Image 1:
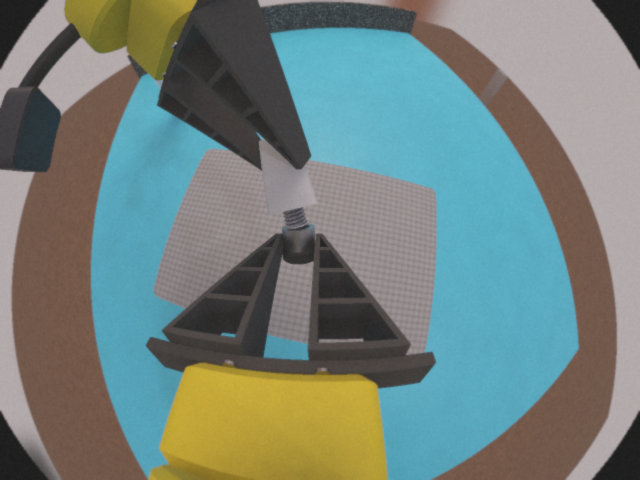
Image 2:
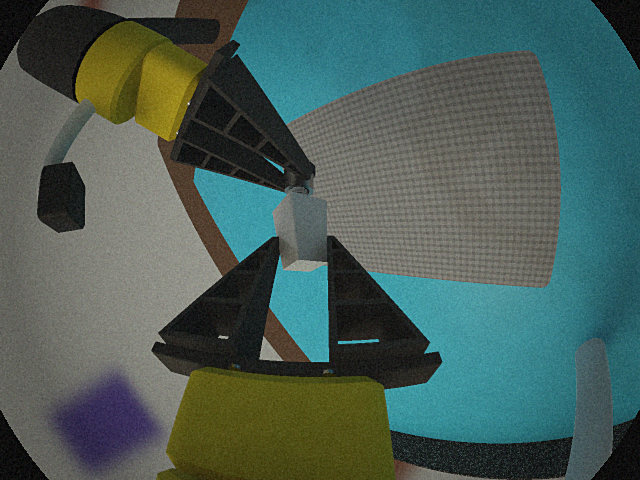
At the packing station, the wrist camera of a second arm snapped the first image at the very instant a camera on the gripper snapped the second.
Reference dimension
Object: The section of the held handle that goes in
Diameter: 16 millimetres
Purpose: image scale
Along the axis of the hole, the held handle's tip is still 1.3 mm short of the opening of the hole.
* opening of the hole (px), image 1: [298, 226]
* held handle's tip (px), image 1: [296, 225]
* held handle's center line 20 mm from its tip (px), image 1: [290, 197]
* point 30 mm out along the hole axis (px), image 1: [295, 184]
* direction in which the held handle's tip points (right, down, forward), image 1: [0.20, 0.93, 0.29]
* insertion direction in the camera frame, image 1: [0.04, 0.95, 0.30]
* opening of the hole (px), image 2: [299, 191]
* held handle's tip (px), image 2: [297, 192]
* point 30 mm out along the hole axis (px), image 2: [298, 226]
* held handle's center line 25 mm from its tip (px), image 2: [300, 219]
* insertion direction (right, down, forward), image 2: [-0.01, -0.96, 0.27]
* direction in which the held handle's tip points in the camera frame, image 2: [-0.12, -0.92, 0.38]
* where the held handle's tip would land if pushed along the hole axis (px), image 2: [297, 190]
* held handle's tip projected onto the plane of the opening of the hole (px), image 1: [297, 227]
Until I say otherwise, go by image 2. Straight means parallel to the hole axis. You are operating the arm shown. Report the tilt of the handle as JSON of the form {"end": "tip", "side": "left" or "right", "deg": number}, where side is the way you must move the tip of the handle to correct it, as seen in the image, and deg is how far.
{"end": "tip", "side": "right", "deg": 6}
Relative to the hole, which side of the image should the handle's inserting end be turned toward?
Right
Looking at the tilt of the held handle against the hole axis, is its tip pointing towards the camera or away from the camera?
away
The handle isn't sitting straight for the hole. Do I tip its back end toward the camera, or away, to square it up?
Away
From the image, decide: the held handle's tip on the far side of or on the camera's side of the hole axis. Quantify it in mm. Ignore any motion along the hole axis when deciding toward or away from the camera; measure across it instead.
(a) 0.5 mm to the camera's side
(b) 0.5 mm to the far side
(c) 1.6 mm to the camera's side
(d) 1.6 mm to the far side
c
